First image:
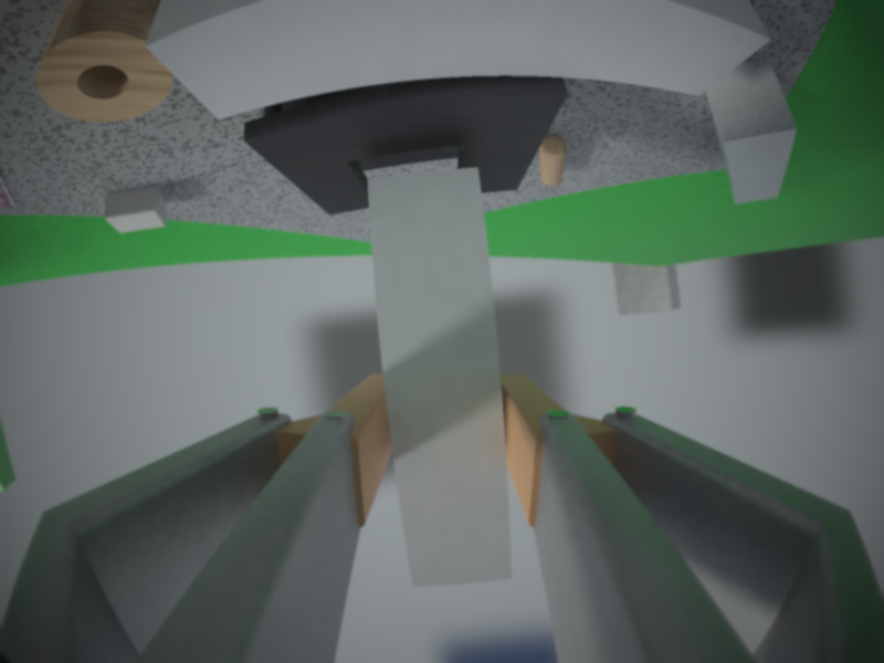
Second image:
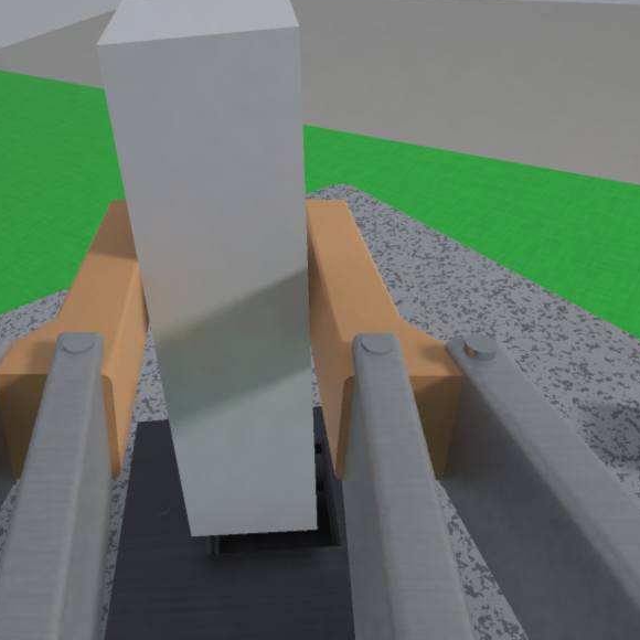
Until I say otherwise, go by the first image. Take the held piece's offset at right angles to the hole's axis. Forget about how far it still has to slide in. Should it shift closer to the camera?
No
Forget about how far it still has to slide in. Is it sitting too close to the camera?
Yes
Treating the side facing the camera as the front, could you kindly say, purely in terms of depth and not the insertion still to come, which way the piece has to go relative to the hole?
Toward the back
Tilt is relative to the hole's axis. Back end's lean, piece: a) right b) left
b
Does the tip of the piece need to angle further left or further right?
Further left
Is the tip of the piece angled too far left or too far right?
Too far right
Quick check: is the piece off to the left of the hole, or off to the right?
It's off to the right.
